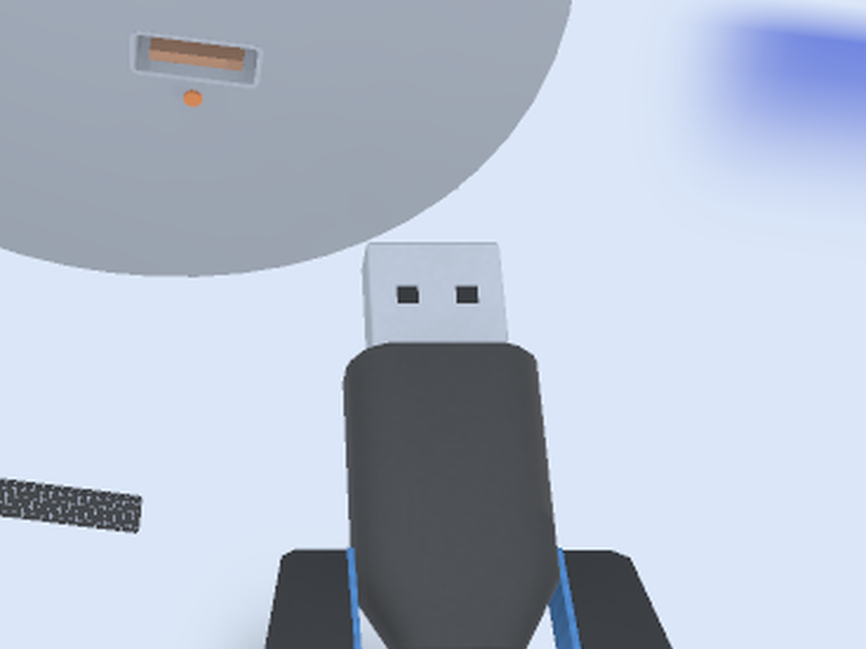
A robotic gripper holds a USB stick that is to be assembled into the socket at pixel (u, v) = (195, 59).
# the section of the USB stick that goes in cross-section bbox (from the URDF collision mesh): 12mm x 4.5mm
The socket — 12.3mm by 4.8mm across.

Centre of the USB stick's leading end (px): (429, 254)
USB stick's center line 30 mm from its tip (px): (452, 559)
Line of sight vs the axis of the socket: 46 deg
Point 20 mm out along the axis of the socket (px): (171, 219)
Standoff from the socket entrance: 22 mm
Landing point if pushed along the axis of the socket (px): (437, 71)
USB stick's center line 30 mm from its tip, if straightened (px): (415, 550)

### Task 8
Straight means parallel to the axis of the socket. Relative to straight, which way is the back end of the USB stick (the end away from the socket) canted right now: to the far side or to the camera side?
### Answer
Far side

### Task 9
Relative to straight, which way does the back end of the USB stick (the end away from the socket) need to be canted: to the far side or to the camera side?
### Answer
Camera side

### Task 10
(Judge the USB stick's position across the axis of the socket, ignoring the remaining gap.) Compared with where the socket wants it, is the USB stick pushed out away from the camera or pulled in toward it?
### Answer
Pulled in

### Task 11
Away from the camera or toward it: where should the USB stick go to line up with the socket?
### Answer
Away from it

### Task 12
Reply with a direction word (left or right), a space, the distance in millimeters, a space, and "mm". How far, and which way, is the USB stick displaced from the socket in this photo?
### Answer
right 24 mm

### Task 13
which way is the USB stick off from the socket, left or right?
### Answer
right

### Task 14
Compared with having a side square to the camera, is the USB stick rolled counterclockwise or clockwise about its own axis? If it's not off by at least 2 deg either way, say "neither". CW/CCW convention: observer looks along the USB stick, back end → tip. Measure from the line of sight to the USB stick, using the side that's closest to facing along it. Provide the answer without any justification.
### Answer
Clockwise

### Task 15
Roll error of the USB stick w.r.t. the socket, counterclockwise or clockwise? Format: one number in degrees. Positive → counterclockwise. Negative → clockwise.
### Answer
3

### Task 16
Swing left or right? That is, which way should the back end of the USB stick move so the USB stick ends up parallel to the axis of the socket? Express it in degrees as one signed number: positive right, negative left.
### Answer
-6

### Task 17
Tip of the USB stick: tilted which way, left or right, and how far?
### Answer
6° to the left
